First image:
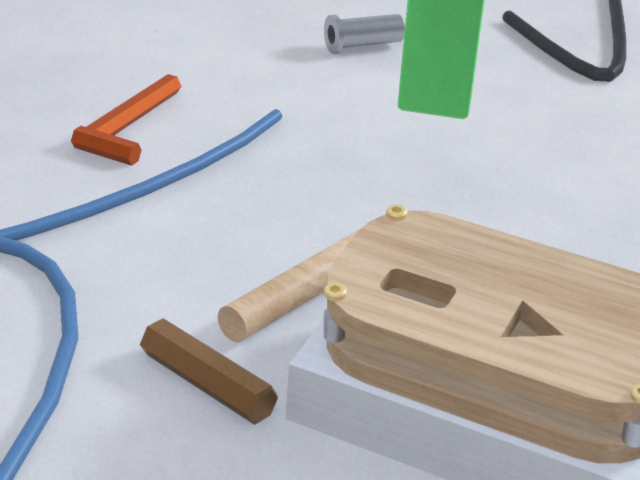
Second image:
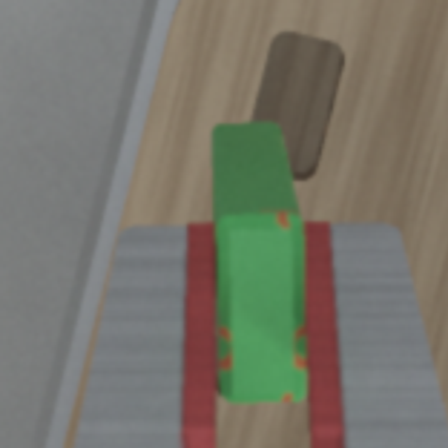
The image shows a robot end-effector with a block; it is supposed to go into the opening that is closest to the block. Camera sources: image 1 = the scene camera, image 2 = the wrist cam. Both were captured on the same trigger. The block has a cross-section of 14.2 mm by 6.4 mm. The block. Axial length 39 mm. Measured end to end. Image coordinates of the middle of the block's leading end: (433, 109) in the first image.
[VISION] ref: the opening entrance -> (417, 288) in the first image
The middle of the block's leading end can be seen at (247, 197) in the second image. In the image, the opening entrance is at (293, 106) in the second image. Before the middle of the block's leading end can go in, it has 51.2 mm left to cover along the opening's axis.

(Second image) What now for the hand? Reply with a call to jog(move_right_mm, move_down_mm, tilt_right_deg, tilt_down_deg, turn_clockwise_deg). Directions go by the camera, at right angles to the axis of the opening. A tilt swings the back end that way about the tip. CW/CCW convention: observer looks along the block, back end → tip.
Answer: jog(5.3, -1.2, -2, -2, 15)
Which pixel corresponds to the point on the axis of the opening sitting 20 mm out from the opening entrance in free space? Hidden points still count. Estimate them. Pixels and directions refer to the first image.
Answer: (423, 217)
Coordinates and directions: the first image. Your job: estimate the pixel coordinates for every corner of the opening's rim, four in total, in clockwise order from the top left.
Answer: (392, 266), (459, 287), (444, 310), (376, 288)
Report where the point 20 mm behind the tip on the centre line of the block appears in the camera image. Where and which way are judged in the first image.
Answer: (444, 19)
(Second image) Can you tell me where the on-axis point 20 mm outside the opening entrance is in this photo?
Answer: (297, 133)
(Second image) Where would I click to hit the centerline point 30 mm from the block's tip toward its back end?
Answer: (258, 280)
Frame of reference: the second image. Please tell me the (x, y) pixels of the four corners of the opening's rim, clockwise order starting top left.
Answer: (274, 26), (348, 45), (313, 185), (239, 166)
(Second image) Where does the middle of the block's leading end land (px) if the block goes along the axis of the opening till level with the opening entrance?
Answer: (247, 116)
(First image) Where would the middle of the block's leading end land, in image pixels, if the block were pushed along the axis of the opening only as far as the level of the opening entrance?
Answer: (419, 303)
